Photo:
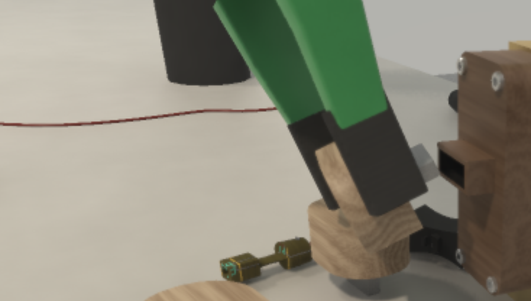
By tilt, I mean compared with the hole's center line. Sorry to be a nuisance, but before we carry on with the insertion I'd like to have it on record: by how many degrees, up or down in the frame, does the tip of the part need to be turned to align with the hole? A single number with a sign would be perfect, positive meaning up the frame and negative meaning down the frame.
-20°

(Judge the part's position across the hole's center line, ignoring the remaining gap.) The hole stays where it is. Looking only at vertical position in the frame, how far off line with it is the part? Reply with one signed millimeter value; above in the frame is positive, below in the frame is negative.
+4.3 mm

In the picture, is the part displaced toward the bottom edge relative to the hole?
No

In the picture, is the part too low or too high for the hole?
It's too high in the picture.

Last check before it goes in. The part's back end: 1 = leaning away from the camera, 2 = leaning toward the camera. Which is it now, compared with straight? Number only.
1

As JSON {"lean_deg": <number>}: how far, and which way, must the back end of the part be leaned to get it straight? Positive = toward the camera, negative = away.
{"lean_deg": 17}

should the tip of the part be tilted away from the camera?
yes
